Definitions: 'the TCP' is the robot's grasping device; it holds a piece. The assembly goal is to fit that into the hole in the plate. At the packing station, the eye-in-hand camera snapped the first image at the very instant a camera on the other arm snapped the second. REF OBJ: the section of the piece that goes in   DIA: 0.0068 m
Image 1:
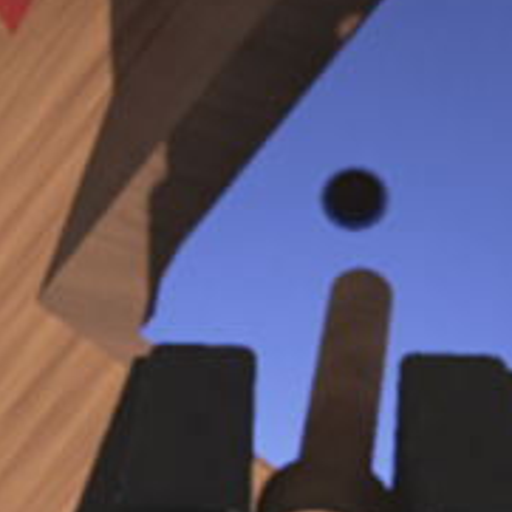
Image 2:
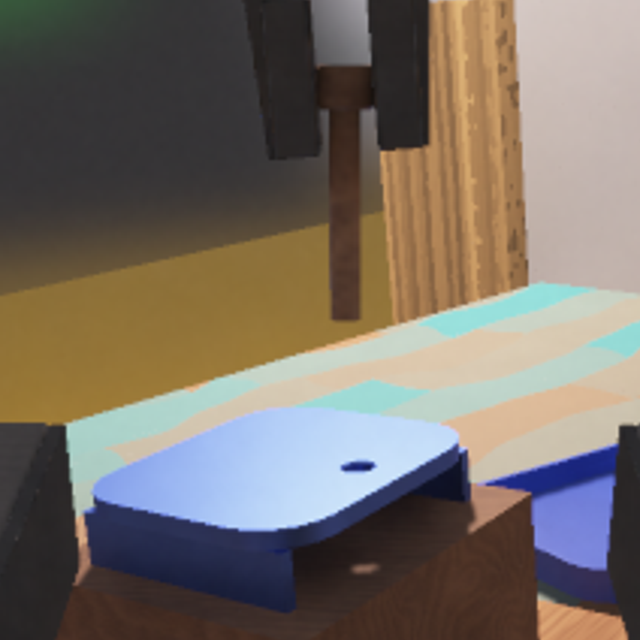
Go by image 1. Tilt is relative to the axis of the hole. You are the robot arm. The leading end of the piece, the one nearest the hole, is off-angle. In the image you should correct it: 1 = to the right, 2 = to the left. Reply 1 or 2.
2
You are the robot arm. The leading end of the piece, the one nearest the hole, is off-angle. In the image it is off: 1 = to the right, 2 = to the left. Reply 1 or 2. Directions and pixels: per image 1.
1
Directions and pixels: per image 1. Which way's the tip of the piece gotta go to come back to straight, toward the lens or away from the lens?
Away
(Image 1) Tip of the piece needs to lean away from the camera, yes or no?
Yes
